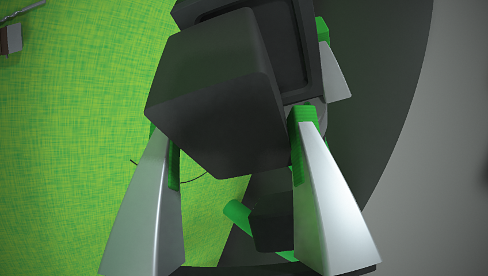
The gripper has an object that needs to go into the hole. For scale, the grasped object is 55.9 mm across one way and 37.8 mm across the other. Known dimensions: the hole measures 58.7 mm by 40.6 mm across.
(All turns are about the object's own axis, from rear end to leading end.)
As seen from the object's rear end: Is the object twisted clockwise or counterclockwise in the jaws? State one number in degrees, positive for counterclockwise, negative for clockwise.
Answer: +20

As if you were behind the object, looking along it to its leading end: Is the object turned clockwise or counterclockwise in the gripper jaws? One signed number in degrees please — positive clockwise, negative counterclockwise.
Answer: -20

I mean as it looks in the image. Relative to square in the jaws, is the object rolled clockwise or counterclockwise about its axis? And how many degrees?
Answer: 20 deg counterclockwise

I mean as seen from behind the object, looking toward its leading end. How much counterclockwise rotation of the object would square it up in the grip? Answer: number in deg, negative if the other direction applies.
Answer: -20
